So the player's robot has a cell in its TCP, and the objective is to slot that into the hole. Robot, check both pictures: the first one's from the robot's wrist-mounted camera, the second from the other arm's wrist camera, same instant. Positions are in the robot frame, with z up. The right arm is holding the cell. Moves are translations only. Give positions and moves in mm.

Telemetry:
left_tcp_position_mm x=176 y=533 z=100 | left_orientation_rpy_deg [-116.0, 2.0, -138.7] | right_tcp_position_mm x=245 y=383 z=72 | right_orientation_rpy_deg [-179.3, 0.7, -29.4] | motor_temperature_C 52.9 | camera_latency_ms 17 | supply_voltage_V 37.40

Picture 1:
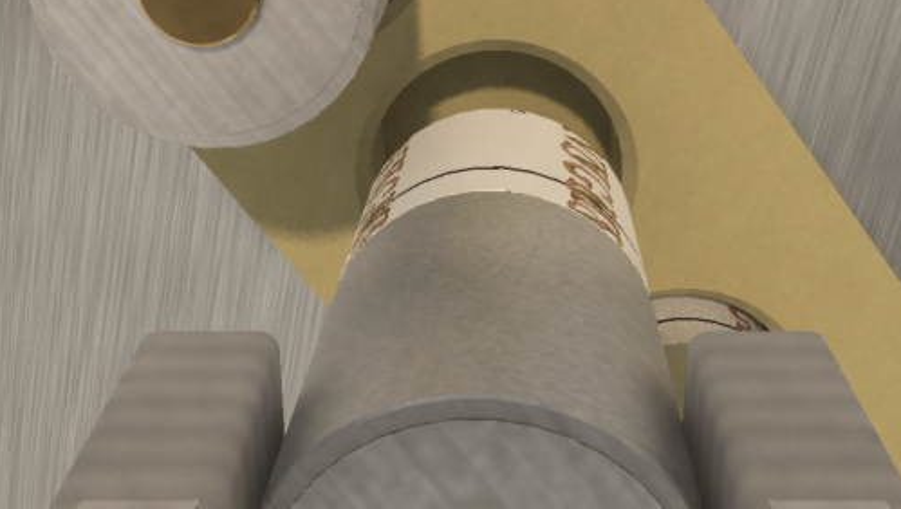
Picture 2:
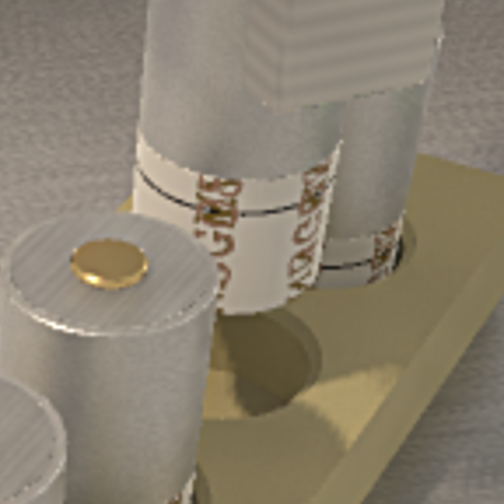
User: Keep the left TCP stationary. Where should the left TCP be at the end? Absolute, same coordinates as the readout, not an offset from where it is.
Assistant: x=176 y=533 z=100
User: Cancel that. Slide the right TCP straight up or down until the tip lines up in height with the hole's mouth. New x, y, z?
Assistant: x=245 y=383 z=56
